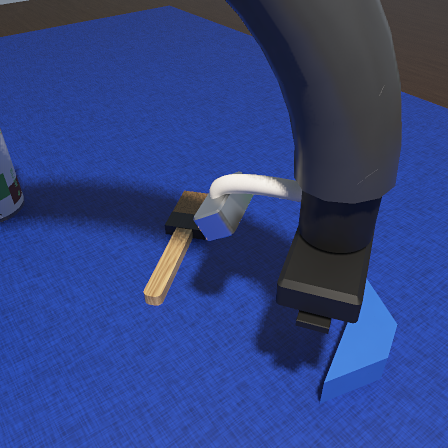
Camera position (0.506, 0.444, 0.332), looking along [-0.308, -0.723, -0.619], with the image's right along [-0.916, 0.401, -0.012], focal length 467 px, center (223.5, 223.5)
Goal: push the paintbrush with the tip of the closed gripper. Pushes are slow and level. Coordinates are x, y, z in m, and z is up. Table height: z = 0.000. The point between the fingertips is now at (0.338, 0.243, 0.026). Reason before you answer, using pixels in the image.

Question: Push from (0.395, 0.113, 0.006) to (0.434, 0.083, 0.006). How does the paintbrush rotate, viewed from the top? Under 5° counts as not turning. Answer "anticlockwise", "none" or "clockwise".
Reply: Center of mass: (184, 232)
Path: (197, 264) to (152, 257)
Looking along the push, its line passes 0.047 m left of the center of mass.
Pushing on the left turns it clockwise.
Answer: clockwise
